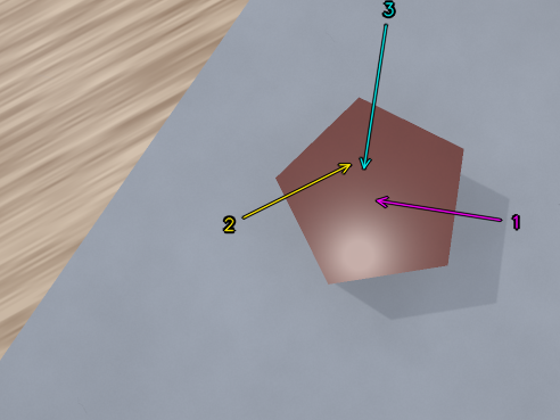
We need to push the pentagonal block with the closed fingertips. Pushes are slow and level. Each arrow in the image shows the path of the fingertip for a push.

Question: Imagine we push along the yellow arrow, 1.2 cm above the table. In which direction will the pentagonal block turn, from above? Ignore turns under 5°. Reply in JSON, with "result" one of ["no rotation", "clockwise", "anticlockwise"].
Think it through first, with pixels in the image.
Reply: The push goes from [243, 217] to [349, 164].
In the image, it goes mostly right.
The center of mass is at [373, 199].
The push's line passes above the center of mass.
Pushing right, above the center of mass, turns it clockwise.
Answer: {"result": "clockwise"}
